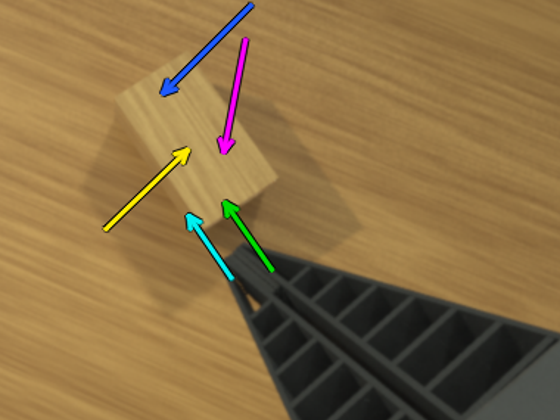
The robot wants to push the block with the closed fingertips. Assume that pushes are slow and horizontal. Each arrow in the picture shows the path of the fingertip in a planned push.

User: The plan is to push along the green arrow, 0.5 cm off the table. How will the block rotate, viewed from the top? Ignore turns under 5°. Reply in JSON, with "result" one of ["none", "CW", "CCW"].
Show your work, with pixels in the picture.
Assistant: The push goes from [271, 269] to [225, 203].
In the picture, it goes mostly up.
The center of mass is at [191, 146]. Projected to the push's height, it's at [189, 151].
The push's line passes through the center of mass.
Pushing up, through the center of mass, slides it with almost no turn.
Answer: {"result": "none"}
